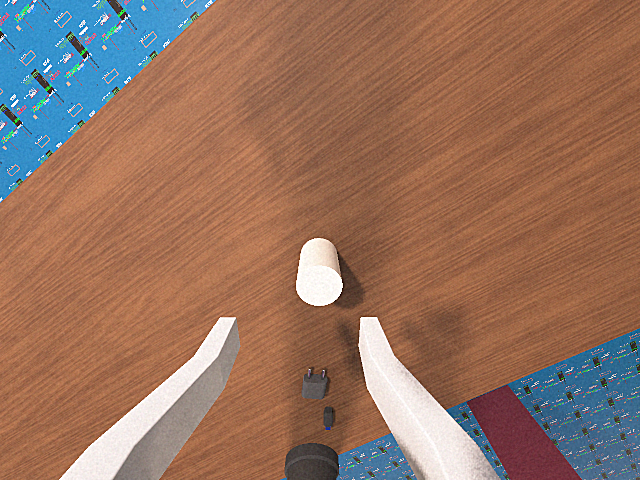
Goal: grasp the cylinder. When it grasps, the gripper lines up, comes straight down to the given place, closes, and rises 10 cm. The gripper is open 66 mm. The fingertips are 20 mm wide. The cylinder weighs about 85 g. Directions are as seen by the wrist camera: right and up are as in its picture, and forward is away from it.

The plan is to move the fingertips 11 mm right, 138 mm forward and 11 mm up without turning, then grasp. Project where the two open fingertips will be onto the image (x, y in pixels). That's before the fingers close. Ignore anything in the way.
(289, 275) and (349, 275)

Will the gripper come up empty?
No

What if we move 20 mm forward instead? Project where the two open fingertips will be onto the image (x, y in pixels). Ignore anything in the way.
(248, 320) and (354, 320)

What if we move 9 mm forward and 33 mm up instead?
(243, 270) and (357, 270)

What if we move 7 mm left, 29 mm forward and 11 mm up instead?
(242, 298) and (342, 298)

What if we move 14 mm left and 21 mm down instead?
(213, 372) and (334, 371)

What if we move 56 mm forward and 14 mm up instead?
(262, 287) and (348, 287)

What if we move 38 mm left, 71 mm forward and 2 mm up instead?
(220, 298) and (300, 298)

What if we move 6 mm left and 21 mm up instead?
(227, 293) and (348, 293)

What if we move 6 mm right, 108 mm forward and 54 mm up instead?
(280, 236) and (348, 236)
